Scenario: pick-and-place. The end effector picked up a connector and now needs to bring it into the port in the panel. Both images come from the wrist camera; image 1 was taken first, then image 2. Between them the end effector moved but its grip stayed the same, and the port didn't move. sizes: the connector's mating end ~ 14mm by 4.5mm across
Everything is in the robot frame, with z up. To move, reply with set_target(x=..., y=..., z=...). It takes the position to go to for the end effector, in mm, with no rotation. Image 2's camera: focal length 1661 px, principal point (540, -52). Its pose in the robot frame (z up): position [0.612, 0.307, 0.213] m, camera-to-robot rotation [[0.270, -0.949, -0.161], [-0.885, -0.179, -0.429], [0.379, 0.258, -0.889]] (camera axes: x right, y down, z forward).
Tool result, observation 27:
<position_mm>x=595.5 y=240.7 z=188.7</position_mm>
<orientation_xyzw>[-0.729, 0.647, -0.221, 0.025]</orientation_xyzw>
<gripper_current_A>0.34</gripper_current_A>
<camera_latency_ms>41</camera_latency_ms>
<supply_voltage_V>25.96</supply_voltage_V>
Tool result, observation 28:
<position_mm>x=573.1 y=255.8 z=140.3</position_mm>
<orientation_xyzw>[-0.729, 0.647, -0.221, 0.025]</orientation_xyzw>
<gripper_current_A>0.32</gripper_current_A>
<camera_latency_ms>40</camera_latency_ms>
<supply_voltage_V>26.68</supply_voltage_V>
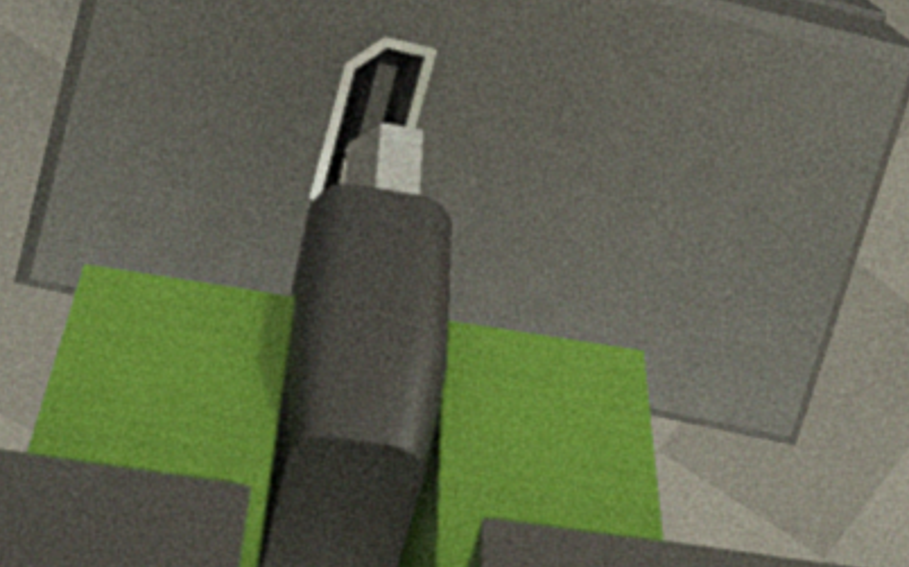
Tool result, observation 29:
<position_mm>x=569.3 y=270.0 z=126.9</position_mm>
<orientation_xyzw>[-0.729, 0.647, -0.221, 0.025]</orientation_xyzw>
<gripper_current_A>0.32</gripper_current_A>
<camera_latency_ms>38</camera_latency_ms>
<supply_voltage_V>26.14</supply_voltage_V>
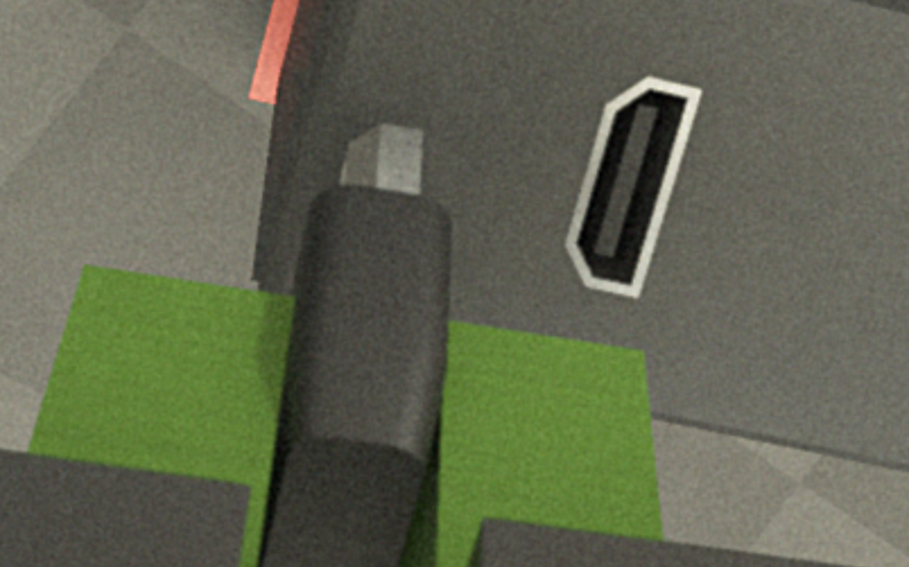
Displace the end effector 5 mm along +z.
set_target(x=569.3, y=270.0, z=131.9)
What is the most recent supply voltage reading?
26.14 V
